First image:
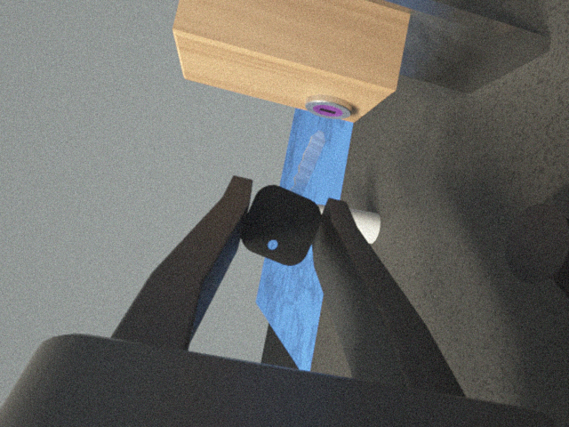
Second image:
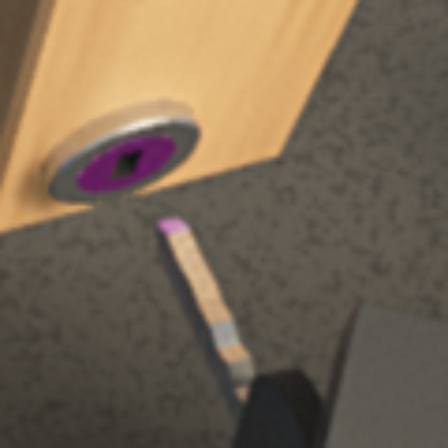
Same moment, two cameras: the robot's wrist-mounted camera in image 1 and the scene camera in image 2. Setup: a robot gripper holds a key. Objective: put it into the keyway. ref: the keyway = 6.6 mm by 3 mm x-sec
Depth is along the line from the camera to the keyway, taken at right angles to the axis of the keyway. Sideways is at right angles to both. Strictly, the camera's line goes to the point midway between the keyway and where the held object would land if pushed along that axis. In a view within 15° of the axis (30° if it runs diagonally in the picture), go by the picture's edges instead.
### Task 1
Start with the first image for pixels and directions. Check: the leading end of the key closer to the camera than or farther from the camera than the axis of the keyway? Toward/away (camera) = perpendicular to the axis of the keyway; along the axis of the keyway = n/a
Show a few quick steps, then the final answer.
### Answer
The first image: leading end at (320, 131), keyway at (327, 110)
The second image: leading end at (166, 225), keyway at (126, 164)
Let g be the gap along the axis, d the offset away from the first image's camera, and s the offset to the right in the first image
s ≈ -1.2 mm
In the first image it looks 8.2 mm out along the axis: 0.94 g + 0.33 d = 8.2
In the second image it looks 1.2 mm across the axis (right is positive): -0.99 d - 0.17 s = 1.2
Solving: g = 9.1 mm, d = -1.0 mm
=> Closer
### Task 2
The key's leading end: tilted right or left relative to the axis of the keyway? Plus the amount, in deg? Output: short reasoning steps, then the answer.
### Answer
Leading end at (320, 131)
50 mm back along its center line: (270, 250)
If it were straight, that would be at (294, 258)
The difference has a component of 25.7 px left
At about 2.62 px/mm, that's 25.7 / 2.62 = 9.8 mm
Its rear end leans asin(9.8 / 50) = 11° that way, so its leading end points right
=> Right, 11 degrees
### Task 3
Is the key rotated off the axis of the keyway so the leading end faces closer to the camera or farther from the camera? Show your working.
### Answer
If it were straight, the key would be seen about 74° from end-on
It's seen about 76° from end-on
Its rear end leans 76 - 74 = 2° farther from the camera, so its leading end points closer to the camera
=> Closer
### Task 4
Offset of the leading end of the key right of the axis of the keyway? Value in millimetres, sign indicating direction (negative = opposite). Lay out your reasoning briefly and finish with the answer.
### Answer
Leading end at (320, 131), keyway at (327, 110)
Gap along the axis ≈ 9.0 mm
Pushed straight in, it lands at (325, 109)
Its miss has a component of 3.0 px left
Scale that way ≈ 2.55 px/mm
Offset = 3.0 / 2.55 = 1.2 mm
=> -1.2
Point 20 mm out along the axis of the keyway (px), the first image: (317, 160)
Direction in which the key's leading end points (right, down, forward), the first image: [0.39, -0.92, 0.04]
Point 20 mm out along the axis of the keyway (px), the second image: (196, 317)
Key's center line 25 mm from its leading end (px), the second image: (251, 408)
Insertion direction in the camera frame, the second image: [-0.29, -0.84, 0.46]
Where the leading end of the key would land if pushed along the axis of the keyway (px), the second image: (134, 157)
